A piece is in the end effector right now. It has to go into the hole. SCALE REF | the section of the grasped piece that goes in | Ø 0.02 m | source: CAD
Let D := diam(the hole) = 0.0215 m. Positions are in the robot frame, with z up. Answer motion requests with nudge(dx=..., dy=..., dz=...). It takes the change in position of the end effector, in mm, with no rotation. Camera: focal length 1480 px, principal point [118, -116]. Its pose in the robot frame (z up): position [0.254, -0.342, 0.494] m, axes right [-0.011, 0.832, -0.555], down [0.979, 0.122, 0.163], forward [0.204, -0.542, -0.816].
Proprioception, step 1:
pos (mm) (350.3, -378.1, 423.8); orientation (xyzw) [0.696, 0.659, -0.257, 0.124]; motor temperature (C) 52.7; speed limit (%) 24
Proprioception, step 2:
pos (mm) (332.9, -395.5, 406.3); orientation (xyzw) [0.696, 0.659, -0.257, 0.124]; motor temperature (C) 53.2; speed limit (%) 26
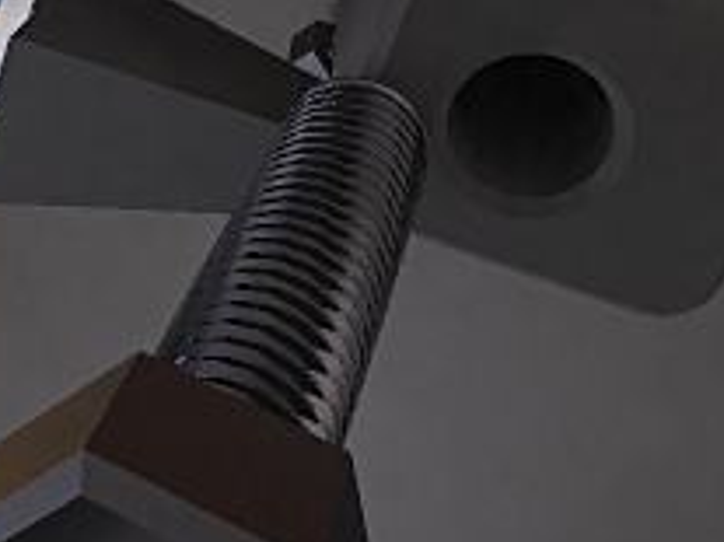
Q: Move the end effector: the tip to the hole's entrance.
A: nudge(dx=-2.3, dy=19.7, dz=-10.5)
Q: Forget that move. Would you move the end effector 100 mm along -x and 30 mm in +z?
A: nudge(dx=-100.0, dy=0.0, dz=30.0)
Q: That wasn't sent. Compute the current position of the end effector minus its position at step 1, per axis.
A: (-17.4, -17.4, -17.5)
